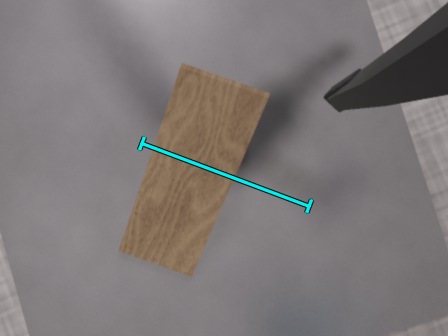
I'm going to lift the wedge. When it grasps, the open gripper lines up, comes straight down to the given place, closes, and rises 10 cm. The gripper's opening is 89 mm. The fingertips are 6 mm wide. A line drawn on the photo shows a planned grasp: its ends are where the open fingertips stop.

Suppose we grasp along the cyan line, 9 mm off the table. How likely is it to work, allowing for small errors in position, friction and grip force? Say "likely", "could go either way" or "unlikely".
likely
